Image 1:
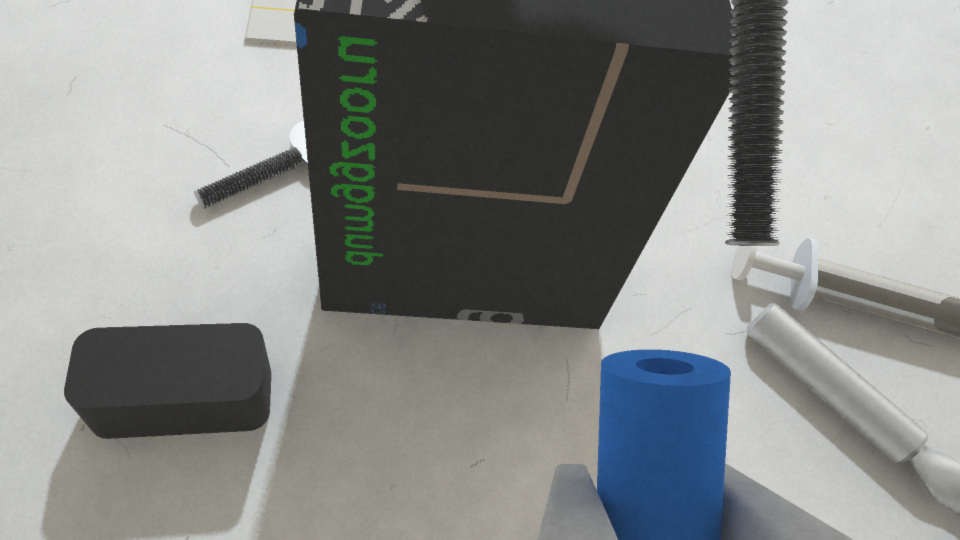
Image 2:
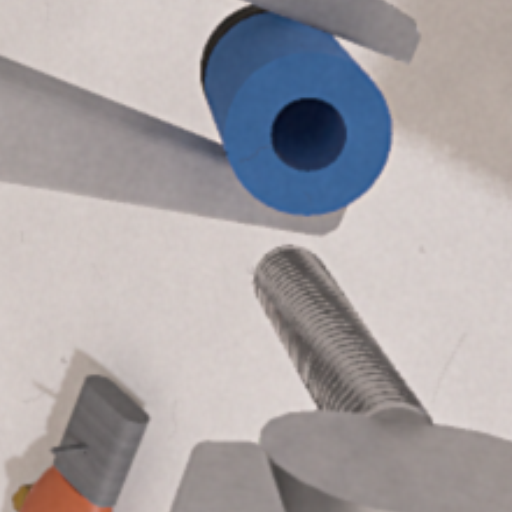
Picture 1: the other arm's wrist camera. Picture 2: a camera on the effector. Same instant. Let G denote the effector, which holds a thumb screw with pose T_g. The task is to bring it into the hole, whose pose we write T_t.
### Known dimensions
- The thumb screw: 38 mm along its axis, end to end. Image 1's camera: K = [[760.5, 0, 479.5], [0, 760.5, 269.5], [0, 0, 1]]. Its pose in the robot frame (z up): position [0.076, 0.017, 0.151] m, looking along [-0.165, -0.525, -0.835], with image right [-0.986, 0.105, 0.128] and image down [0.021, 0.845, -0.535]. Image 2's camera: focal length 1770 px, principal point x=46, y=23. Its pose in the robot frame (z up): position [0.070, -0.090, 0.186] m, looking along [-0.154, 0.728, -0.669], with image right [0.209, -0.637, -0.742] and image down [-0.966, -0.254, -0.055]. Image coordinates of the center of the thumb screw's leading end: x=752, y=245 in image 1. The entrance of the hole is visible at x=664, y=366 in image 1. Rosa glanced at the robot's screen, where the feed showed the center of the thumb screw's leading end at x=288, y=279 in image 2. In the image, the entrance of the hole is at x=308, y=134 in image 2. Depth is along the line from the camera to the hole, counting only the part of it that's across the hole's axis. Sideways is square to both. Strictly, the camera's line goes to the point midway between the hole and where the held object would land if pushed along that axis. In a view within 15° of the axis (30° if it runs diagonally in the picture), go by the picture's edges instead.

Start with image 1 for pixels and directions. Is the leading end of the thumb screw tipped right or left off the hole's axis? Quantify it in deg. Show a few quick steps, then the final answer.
Leading end at x=752, y=245
20 mm back along its center line: x=758, y=25
If it were straight, that would be at x=766, y=21
The difference has a component of 6.8 px left
At about 11.84 px/mm, that's 6.8 / 11.84 = 0.6 mm
Its tail end leans asin(0.6 / 20) = 2° that way, so its leading end points right
Answer: 2° right
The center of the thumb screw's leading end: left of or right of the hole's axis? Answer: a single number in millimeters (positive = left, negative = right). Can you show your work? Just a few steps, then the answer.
Leading end at x=752, y=245, hole at x=664, y=366
Gap along the axis ≈ 11.6 mm
Pushed straight in, it lands at x=744, y=365
Its miss has a component of 79.4 px right
Scale that way ≈ 10.96 px/mm
Offset = 79.4 / 10.96 = 7.2 mm
Answer: -7.2
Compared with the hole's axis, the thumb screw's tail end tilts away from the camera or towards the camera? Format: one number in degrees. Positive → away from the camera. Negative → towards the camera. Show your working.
If it were straight, the thumb screw would be seen about 83° from end-on
It's seen about 88° from end-on
Its tail end leans 88 - 83 = 5° away from the camera, so its leading end points towards the camera
Answer: 5
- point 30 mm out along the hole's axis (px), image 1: x=680, y=39
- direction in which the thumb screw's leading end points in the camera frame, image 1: [0.00, 1.00, 0.07]
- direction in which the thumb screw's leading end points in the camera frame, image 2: [-0.07, -0.18, 0.98]
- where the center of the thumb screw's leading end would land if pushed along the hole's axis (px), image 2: x=269, y=231
